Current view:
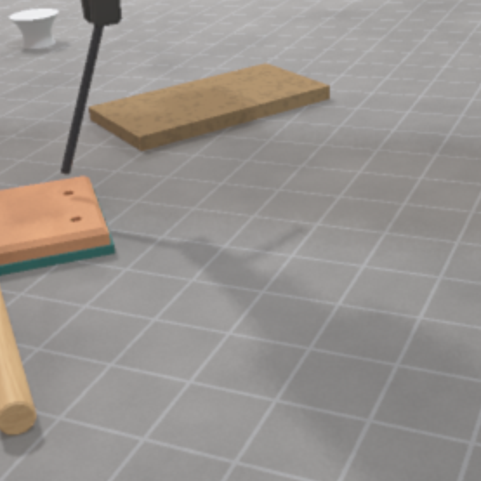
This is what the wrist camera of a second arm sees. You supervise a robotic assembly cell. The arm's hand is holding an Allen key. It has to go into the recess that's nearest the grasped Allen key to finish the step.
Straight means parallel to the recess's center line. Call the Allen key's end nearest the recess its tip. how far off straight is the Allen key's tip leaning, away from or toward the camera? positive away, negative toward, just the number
-12°

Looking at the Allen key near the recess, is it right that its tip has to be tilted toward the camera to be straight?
No

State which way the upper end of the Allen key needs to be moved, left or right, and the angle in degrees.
Left, 22 degrees

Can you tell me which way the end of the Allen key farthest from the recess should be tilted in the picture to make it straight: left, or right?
Left
